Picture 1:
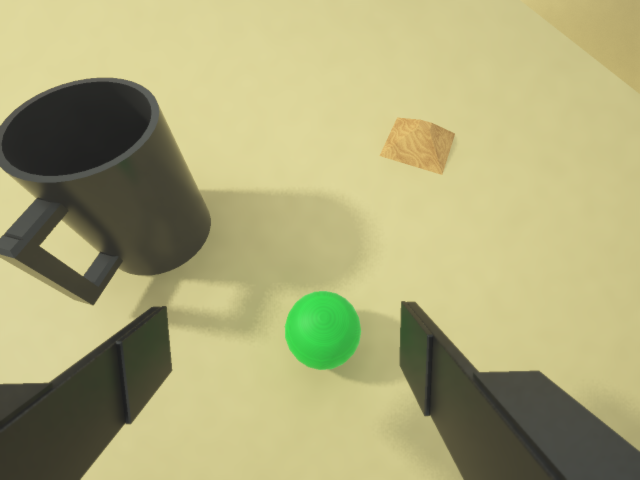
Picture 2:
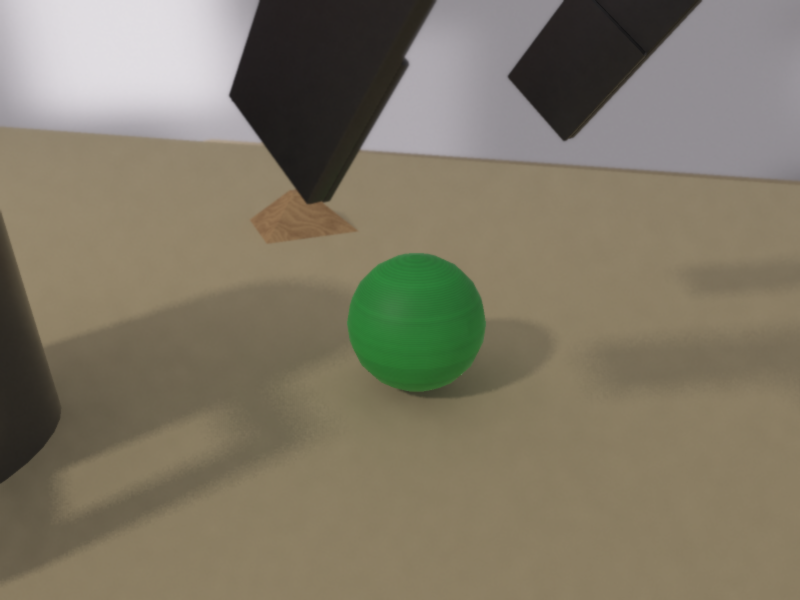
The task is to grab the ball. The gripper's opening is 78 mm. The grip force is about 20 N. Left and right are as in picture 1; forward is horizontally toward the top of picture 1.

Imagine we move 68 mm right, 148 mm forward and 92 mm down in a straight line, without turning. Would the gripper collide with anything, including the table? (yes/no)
yes
